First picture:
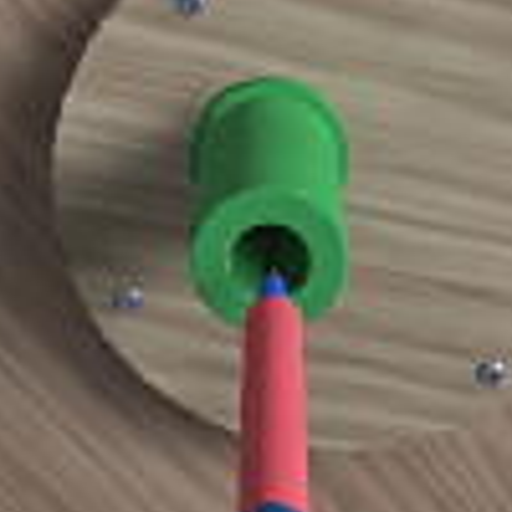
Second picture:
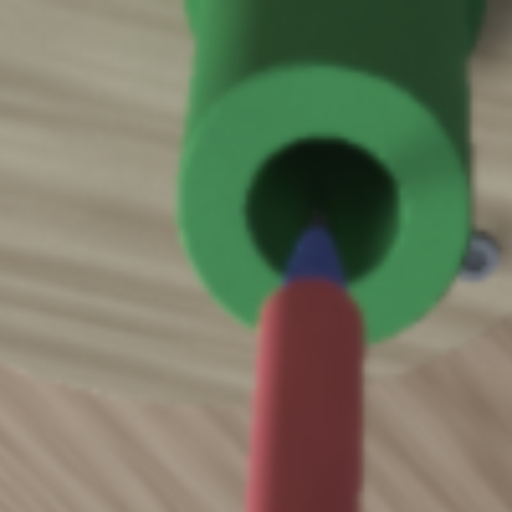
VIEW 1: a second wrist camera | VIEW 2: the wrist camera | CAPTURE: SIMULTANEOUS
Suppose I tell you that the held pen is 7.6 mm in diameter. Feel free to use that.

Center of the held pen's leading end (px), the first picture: [272, 268]
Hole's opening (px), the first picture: [268, 263]
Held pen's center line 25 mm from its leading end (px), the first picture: [272, 349]
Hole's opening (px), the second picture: [325, 214]
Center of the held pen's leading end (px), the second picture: [317, 216]
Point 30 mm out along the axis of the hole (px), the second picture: [317, 418]
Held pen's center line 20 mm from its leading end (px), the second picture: [311, 348]
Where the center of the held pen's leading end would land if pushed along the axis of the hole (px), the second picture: [318, 208]
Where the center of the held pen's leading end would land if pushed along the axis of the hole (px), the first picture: [272, 265]
